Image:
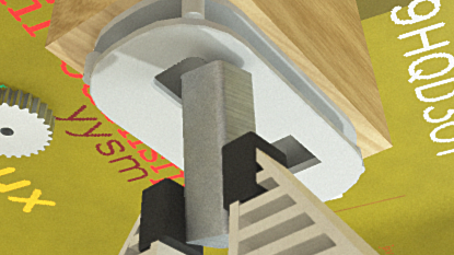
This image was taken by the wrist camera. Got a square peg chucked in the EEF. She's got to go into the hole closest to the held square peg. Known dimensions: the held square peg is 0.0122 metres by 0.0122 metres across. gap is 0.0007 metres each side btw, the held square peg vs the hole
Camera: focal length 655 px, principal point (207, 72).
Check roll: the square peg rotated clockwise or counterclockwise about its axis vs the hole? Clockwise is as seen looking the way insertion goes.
Counterclockwise
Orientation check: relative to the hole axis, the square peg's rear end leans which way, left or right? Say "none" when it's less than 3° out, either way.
none
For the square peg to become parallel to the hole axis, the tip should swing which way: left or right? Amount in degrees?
2° right
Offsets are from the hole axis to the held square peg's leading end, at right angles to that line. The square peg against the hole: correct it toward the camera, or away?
away
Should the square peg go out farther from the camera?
Yes
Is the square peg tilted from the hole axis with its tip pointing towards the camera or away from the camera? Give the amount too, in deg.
18° towards
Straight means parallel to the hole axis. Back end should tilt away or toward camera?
toward
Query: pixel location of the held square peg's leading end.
(216, 75)
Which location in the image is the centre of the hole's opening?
(190, 84)
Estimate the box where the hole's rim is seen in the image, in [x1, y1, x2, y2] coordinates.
[148, 55, 231, 111]
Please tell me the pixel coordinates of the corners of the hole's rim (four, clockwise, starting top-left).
(148, 81), (195, 55), (231, 87), (186, 111)
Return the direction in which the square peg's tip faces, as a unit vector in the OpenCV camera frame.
[-0.04, -0.91, 0.41]
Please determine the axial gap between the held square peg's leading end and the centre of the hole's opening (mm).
2.6
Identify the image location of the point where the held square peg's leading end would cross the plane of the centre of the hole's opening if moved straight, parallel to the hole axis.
(216, 67)
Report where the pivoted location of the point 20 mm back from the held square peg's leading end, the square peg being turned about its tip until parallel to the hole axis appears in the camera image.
(219, 149)
